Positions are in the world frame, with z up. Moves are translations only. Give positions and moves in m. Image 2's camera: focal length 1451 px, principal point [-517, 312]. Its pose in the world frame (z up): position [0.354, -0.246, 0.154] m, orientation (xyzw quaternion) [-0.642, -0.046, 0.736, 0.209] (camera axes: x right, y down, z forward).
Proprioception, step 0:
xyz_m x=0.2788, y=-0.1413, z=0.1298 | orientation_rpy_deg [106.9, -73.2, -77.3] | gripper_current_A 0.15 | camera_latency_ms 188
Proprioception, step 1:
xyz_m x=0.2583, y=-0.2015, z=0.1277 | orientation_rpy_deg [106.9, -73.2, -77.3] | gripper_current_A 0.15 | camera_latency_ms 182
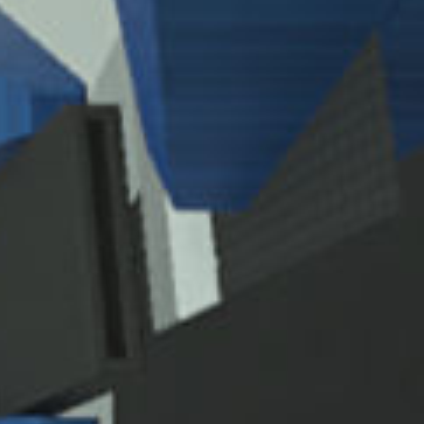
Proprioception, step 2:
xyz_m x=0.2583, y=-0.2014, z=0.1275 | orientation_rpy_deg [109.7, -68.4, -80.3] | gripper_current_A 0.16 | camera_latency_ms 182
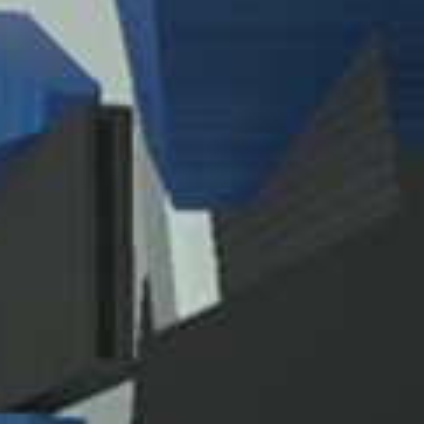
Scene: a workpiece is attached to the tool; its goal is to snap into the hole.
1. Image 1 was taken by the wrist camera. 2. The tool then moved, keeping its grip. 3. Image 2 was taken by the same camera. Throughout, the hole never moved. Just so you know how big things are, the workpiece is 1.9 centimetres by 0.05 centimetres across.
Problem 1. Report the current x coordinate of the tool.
0.2583

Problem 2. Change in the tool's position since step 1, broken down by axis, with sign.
x=0.0000, y=0.0001, z=-0.0002

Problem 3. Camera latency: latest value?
182 ms
